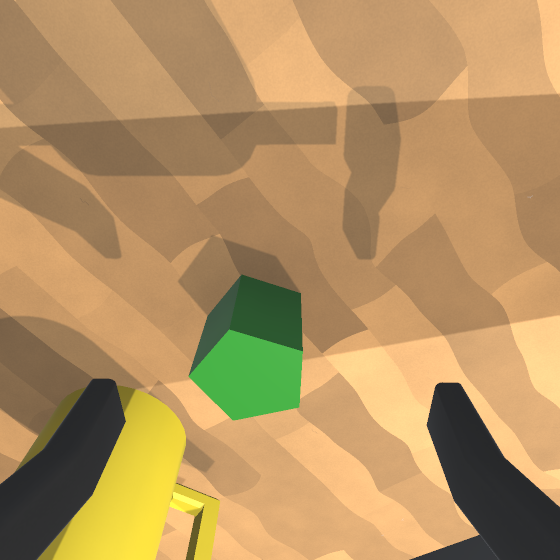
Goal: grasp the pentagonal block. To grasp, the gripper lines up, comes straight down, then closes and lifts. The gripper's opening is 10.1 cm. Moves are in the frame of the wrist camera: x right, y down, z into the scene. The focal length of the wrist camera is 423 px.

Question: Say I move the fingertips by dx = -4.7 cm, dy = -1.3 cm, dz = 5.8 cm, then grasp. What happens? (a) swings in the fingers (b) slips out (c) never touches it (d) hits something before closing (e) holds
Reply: d

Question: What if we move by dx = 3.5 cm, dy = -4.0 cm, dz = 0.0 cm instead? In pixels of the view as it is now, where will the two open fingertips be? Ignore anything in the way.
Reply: (228, 281) and (539, 282)

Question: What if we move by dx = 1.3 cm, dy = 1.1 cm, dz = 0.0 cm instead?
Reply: (159, 434) and (469, 439)

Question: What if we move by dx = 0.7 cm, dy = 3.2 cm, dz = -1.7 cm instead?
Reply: (123, 531) and (477, 538)
